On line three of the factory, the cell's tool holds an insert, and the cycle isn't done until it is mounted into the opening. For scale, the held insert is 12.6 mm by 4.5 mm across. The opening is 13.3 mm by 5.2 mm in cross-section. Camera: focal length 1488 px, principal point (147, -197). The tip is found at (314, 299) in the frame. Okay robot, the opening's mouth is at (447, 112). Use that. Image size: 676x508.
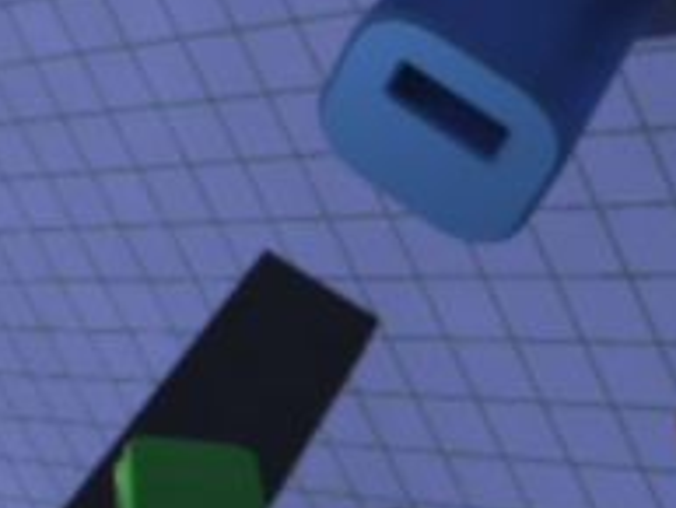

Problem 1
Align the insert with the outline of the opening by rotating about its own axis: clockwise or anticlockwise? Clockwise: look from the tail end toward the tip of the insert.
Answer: clockwise

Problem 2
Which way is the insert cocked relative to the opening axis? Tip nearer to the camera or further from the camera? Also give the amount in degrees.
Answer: 11 degrees further

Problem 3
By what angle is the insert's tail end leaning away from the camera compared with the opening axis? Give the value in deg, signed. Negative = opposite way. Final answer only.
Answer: -11

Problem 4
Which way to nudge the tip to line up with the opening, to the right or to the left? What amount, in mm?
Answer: 0.3 mm right

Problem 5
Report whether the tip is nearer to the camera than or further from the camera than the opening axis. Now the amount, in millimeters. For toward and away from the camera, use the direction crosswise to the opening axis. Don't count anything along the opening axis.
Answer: 1.8 mm further

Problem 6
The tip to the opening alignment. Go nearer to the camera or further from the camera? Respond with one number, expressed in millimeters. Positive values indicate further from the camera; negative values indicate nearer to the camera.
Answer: -1.8

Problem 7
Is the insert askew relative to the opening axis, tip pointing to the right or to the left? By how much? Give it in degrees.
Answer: 0 degrees

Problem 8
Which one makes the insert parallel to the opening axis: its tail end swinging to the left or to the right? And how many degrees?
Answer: 0 degrees

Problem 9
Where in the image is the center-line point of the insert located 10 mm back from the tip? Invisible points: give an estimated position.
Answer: (272, 360)

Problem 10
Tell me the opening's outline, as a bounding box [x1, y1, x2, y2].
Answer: [387, 62, 509, 162]

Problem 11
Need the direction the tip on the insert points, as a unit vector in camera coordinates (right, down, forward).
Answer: [0.47, -0.27, 0.84]

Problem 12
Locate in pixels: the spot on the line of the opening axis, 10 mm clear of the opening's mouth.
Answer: (409, 166)

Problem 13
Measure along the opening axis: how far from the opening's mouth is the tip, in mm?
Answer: 29.9 mm

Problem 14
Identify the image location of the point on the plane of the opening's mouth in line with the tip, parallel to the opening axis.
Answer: (438, 120)
